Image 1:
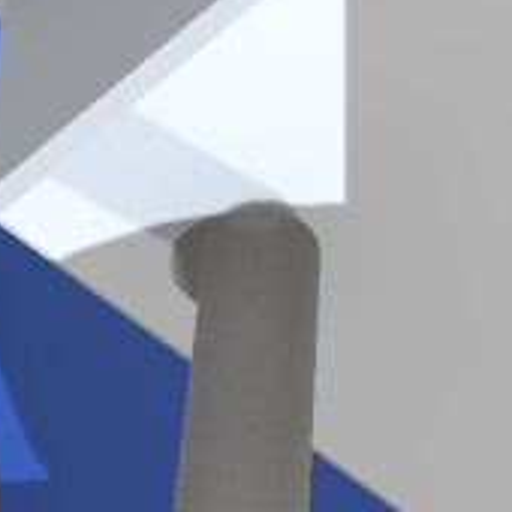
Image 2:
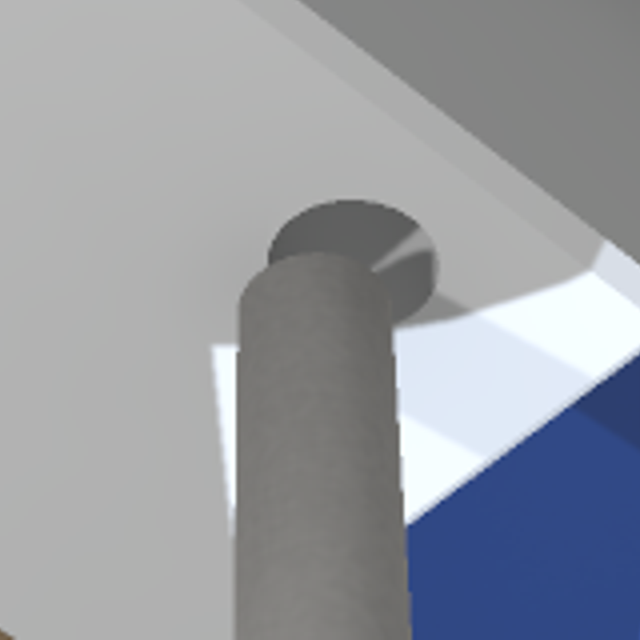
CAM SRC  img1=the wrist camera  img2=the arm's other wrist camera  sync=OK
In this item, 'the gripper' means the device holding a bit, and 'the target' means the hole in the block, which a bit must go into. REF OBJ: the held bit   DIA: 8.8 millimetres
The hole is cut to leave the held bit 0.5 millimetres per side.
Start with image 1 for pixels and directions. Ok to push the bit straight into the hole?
Not yet. Swing the bit's rear end 4° right, pivoting on its leading end. Move the bit 2.3 mm left and 2.2 mm away from the camera. Then slide it straight in.
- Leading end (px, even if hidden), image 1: x=263, y=244
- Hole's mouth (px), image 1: x=233, y=263
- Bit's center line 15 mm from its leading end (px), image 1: x=251, y=392
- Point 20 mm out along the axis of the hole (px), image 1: x=234, y=467
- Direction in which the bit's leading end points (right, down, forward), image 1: [0.07, -0.49, 0.87]
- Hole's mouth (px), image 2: x=353, y=266
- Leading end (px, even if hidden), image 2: x=314, y=301
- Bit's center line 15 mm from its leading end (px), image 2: x=319, y=498
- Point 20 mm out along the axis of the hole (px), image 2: x=335, y=535
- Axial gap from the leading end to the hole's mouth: 0.4 mm
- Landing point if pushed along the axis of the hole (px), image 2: x=315, y=296
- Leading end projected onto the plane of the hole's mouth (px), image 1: x=263, y=241
